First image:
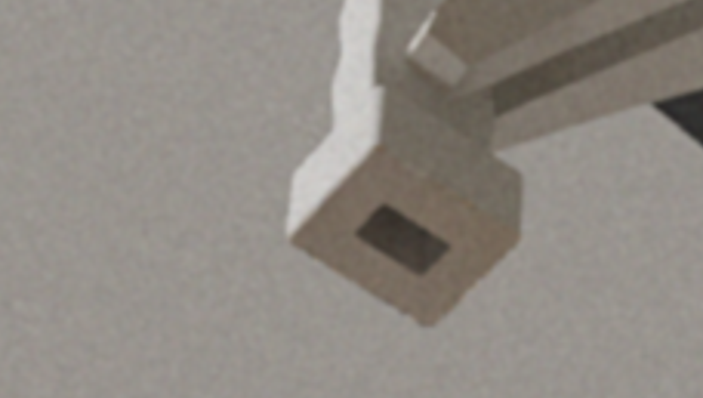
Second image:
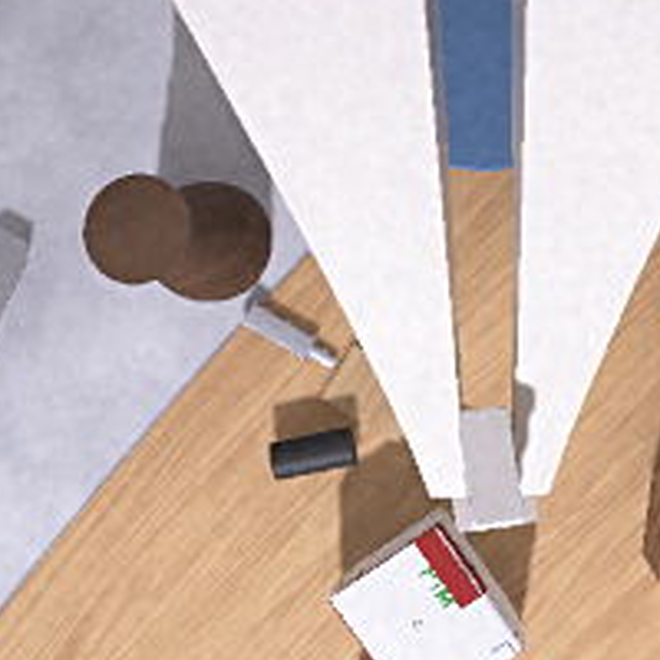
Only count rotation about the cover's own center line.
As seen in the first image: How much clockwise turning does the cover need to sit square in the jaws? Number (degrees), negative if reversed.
-7.2
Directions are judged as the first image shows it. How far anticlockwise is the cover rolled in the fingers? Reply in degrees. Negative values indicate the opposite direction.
-7.2
